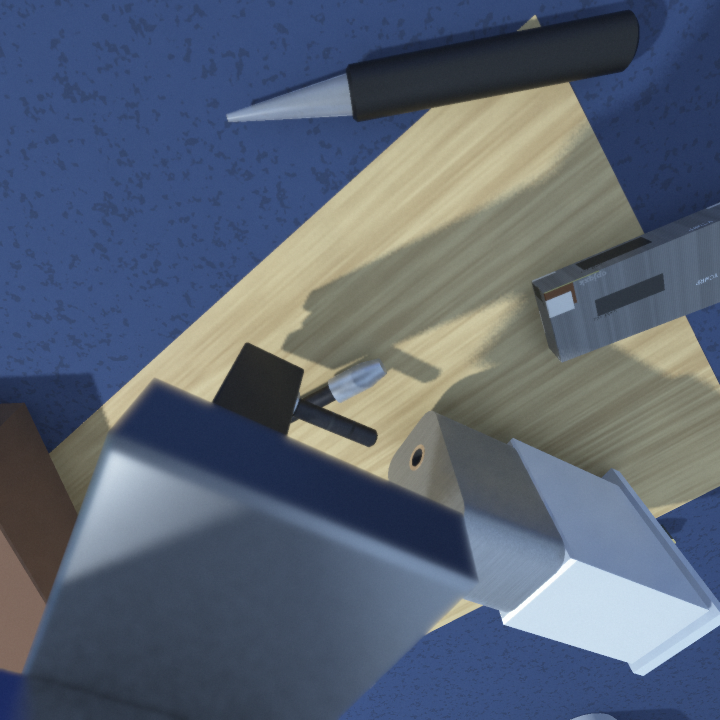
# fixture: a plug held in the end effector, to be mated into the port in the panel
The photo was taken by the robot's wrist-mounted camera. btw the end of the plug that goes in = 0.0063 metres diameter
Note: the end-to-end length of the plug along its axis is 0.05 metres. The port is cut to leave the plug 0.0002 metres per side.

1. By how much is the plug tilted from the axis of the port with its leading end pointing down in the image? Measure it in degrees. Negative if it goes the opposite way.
0.1
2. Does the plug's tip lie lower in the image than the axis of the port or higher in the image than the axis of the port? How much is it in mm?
0.2 mm higher
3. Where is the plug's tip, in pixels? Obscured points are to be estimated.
(374, 439)
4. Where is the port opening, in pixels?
(417, 457)
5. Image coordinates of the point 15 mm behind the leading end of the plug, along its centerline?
(335, 423)
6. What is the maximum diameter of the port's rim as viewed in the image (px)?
19
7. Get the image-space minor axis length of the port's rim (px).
9
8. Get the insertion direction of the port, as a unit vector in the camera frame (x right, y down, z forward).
[0.87, 0.40, 0.28]
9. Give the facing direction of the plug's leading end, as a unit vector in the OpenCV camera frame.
[0.87, 0.40, 0.28]
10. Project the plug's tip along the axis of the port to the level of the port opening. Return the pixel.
(418, 457)
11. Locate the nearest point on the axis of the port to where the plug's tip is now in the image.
(373, 439)
